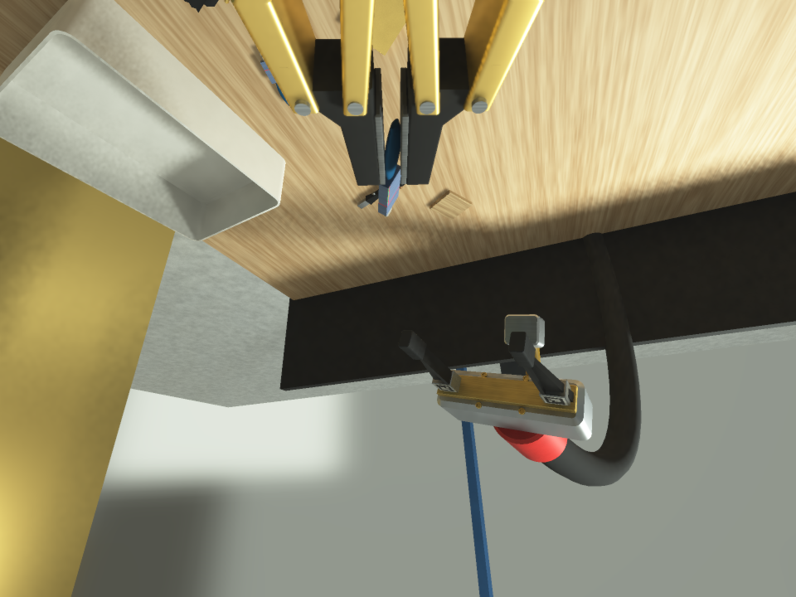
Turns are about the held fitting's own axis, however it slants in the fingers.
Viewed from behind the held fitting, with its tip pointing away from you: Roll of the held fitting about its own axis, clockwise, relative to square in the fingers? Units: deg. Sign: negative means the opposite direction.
28.2

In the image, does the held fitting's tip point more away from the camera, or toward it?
away

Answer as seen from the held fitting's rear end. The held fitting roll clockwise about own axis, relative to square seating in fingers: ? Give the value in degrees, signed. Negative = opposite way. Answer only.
28.2
